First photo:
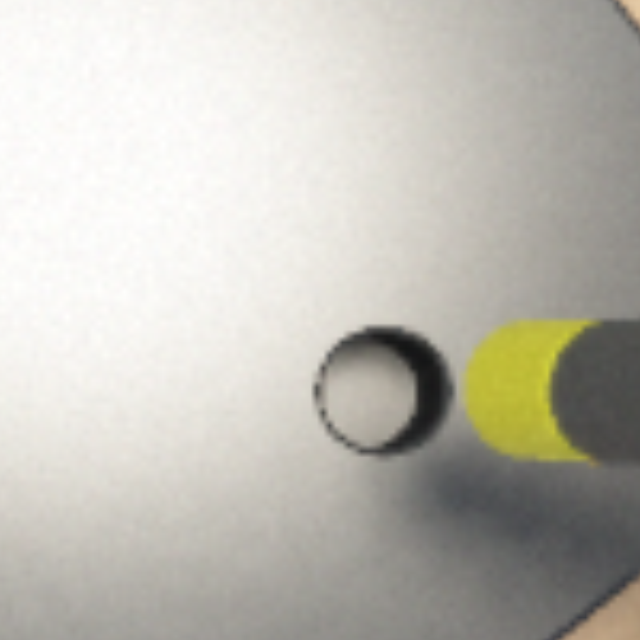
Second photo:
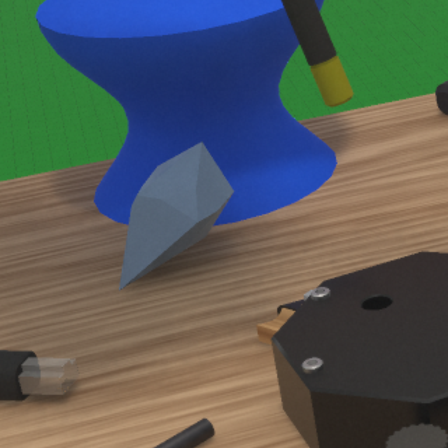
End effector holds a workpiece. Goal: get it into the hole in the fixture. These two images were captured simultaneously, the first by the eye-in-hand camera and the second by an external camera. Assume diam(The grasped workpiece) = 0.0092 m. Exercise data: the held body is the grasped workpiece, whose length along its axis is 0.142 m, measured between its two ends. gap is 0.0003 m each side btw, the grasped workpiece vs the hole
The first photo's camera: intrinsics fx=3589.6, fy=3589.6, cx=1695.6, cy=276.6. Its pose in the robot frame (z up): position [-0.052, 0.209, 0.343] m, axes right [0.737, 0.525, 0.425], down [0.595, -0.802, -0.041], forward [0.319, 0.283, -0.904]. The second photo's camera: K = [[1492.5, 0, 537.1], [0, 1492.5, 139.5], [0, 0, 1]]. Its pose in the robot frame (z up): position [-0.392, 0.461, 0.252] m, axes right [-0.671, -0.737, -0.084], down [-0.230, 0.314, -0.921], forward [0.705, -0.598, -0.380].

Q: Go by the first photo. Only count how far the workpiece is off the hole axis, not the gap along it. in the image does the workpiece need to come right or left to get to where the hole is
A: left

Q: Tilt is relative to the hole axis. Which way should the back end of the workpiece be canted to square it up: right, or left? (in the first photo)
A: It should be canted left.

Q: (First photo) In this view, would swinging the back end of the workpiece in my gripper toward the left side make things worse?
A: No
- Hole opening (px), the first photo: (384, 391)
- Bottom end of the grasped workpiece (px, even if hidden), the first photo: (525, 388)
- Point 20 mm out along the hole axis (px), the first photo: (409, 388)
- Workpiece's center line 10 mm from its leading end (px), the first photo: (589, 390)
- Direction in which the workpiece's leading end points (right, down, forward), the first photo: [-0.66, 0.01, 0.75]
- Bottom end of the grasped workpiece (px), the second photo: (340, 101)
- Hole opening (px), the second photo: (376, 302)
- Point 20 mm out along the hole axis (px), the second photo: (368, 246)
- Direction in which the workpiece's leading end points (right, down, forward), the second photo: [0.34, 0.89, 0.28]
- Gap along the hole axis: 69 mm
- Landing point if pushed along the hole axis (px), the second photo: (369, 300)
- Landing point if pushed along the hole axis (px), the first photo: (418, 399)

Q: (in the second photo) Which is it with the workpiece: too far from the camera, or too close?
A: Too far from the camera, 2 mm.
